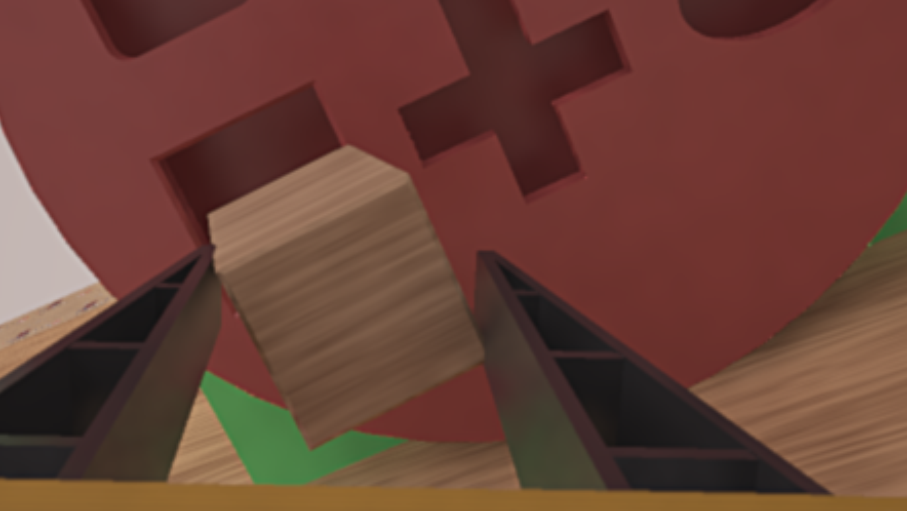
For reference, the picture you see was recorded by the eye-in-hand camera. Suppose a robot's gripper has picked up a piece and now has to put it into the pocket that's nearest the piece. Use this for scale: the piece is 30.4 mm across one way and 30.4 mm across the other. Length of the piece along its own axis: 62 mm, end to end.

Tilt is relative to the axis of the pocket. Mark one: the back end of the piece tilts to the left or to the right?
right
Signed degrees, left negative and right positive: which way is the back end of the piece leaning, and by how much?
+9°
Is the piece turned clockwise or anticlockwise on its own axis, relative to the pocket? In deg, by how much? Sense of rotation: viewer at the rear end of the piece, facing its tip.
0°
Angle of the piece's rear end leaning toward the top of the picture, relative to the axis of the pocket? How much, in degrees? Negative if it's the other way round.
6
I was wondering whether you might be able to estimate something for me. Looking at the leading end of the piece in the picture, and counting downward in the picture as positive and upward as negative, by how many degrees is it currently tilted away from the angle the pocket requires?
+6°
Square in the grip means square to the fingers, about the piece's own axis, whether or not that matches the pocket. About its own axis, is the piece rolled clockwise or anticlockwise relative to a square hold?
anticlockwise
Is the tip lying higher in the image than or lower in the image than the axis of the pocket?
lower
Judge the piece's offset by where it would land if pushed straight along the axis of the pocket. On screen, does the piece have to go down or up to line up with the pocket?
Up
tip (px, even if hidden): (312,247)
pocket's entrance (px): (273,202)
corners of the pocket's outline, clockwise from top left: (156,162), (313,86), (387,242), (236,311)
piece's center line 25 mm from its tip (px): (327,270)
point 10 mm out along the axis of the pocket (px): (269,213)
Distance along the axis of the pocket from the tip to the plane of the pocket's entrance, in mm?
Can't tell exactly when looking along the axis: about 13 to 38 mm. A side view would settle it.
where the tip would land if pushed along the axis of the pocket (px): (316,223)
